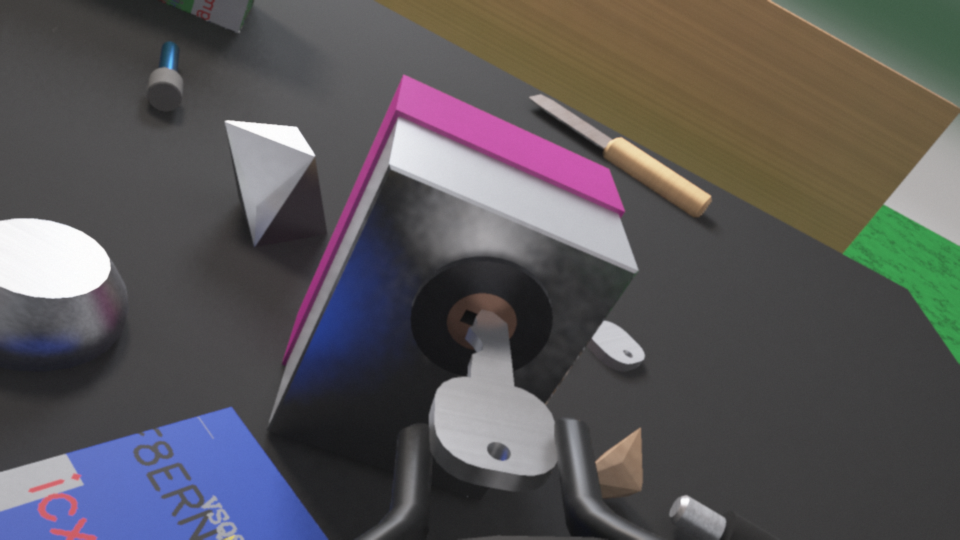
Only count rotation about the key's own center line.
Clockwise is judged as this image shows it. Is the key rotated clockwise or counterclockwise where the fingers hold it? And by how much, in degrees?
19° clockwise
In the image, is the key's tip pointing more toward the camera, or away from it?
away
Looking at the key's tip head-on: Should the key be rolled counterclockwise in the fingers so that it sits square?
no
